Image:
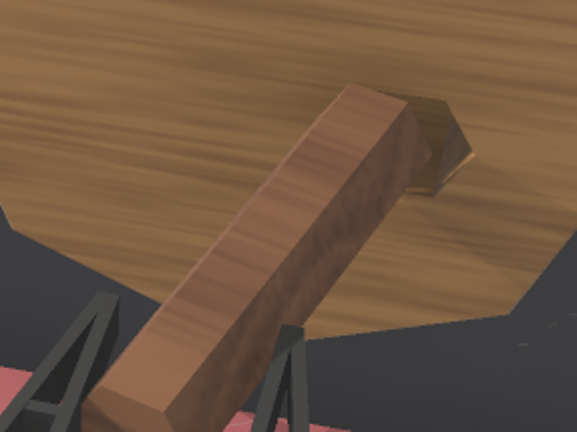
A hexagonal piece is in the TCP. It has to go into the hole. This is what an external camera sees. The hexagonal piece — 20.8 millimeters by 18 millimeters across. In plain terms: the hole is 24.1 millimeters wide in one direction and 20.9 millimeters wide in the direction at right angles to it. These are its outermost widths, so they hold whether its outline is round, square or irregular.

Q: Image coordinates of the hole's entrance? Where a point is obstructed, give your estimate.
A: (403, 144)

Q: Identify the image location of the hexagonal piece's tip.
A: (375, 134)

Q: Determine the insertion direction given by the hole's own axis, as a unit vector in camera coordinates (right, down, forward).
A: [0.27, -0.59, 0.76]

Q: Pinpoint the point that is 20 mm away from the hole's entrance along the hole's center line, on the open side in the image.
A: (386, 217)

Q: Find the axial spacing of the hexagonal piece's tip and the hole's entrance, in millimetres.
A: 3.1 mm

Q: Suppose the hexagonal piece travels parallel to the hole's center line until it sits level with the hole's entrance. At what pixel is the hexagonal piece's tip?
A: (378, 123)

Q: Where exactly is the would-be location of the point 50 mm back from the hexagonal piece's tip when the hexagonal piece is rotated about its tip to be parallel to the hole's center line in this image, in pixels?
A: (326, 329)

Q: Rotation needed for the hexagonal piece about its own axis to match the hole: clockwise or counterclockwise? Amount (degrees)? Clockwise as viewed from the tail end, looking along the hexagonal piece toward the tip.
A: 0.0 degrees

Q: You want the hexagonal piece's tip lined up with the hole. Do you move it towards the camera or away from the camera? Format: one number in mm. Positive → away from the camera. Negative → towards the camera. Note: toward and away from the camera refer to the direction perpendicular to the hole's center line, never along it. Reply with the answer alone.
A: 3.0

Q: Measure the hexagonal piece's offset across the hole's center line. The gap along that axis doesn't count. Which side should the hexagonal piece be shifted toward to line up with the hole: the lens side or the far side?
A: the far side

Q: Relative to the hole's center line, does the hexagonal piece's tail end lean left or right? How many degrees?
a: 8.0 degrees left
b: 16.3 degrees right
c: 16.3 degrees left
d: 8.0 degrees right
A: c

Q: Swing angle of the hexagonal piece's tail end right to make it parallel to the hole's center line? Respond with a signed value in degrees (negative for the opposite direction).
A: 16.3

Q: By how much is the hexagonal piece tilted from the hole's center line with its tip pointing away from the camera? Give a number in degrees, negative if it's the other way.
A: -3.0

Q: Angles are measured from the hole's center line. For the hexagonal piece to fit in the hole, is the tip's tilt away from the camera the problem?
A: No

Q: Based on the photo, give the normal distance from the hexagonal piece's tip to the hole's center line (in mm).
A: 5.8 mm
